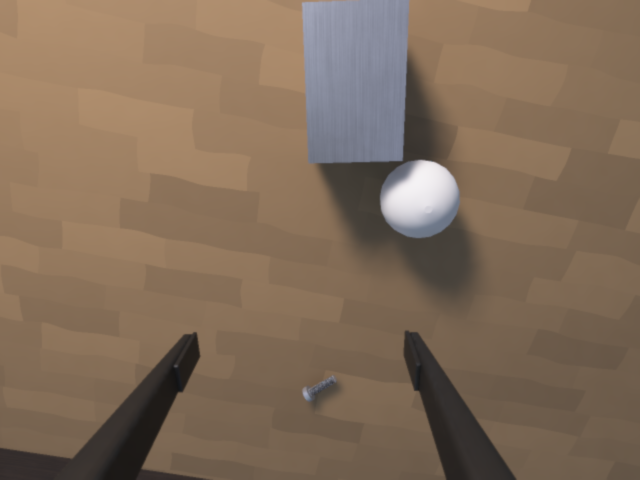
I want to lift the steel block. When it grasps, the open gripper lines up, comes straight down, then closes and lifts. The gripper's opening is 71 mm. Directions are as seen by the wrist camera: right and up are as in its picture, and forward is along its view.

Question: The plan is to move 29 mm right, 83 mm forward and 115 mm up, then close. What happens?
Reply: It's held firmly, and lifts cleanly.
